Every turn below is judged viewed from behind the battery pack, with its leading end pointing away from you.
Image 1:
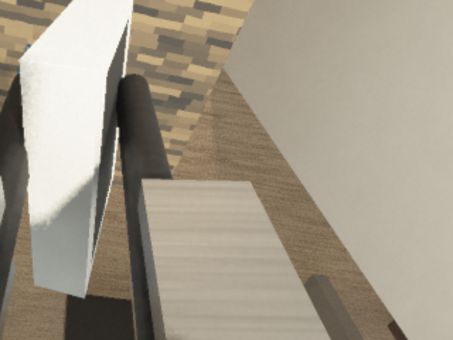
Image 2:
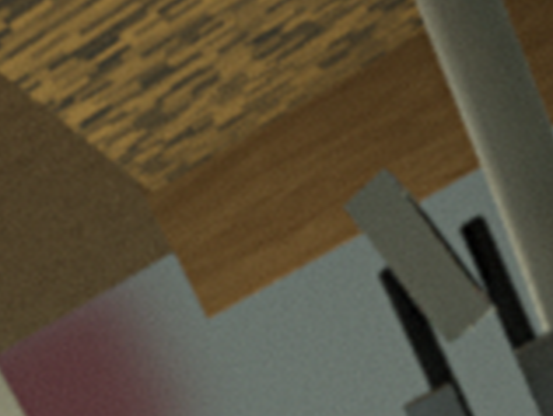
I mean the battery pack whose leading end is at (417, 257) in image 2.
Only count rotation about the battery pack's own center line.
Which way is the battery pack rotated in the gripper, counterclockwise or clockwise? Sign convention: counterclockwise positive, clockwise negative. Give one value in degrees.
-12
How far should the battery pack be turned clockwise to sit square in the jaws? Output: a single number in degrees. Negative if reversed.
-12
